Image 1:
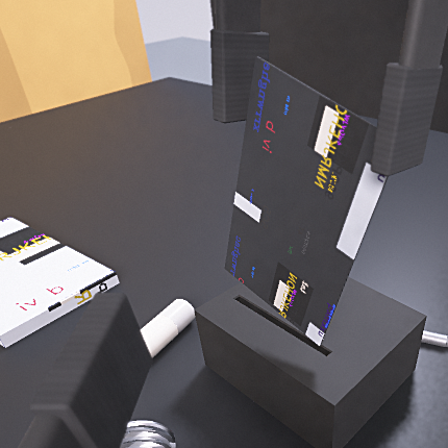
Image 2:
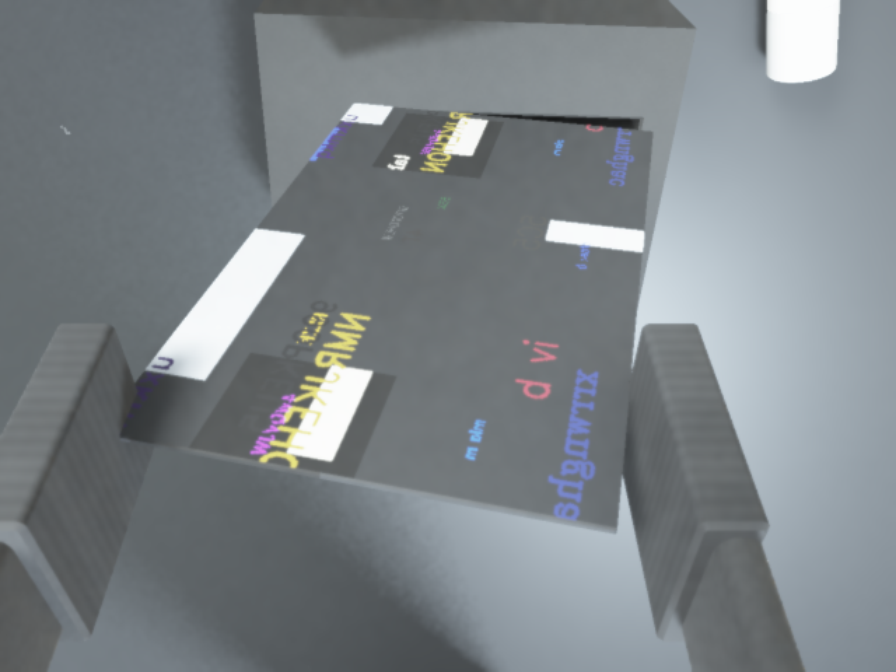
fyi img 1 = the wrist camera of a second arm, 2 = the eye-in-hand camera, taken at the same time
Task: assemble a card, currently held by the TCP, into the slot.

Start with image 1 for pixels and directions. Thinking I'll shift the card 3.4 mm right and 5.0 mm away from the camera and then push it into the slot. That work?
Not yet. Tilt the card's tail end 13° left and 7° away from the camera, pivoting on its leading end. Then make that move, and push it straight in.
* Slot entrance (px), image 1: (279, 323)
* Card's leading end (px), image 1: (270, 305)
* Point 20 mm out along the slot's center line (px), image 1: (277, 286)
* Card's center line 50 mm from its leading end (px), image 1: (297, 203)
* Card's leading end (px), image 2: (498, 118)
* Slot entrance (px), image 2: (498, 122)
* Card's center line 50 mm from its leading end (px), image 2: (429, 276)
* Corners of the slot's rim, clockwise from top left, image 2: (357, 110), (640, 120), (638, 133), (357, 124)
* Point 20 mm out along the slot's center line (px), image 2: (505, 162)
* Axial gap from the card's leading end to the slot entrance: 14.5 mm
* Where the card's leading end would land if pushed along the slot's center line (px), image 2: (494, 92)
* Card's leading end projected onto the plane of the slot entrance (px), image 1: (272, 331)
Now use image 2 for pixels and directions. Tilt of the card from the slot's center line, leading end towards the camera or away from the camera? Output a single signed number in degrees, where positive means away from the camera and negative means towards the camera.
-2
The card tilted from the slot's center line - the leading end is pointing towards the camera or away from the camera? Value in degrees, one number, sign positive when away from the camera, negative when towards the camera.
-2
